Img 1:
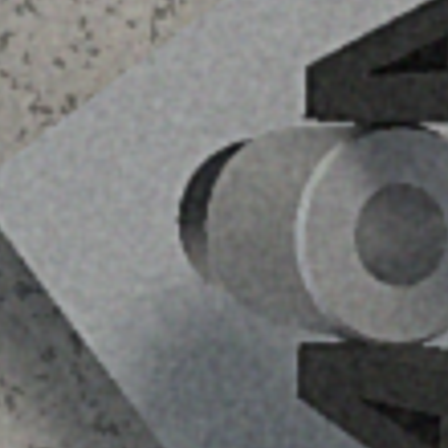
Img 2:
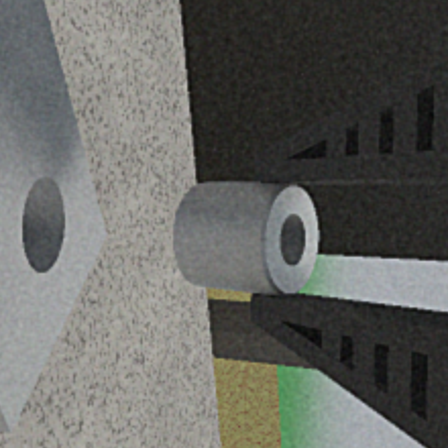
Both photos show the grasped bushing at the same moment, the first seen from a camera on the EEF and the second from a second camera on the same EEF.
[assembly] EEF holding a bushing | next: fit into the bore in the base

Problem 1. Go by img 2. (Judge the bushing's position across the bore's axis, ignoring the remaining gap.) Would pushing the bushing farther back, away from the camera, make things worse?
Yes

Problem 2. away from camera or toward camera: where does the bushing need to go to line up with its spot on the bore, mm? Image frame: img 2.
toward camera, 0.7 mm

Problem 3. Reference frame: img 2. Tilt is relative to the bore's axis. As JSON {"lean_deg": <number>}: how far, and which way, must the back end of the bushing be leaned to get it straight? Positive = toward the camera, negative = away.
{"lean_deg": -20}

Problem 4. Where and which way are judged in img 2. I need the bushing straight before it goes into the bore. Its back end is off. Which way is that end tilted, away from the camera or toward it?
Toward the camera.
